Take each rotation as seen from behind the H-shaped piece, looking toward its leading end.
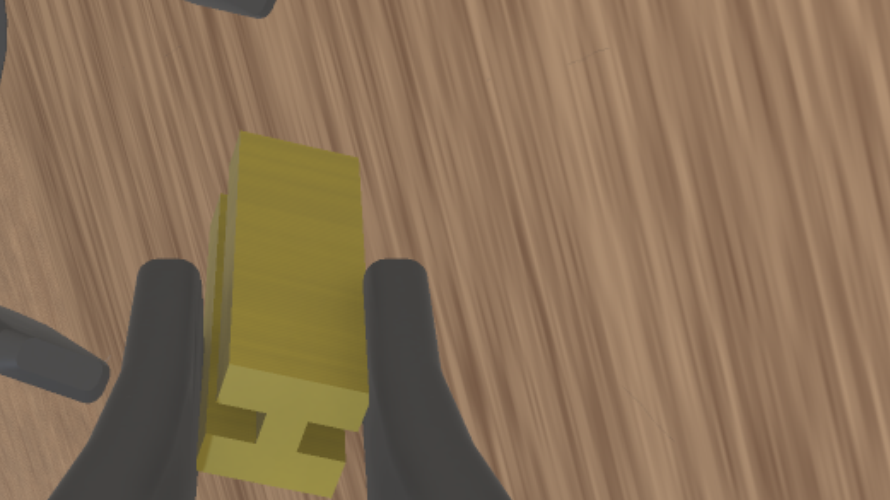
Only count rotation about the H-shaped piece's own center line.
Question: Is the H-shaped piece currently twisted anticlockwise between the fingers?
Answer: No

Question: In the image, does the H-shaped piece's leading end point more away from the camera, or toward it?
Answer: Away

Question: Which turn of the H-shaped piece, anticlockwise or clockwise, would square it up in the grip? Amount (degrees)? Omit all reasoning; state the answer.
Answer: Anticlockwise, 16 degrees
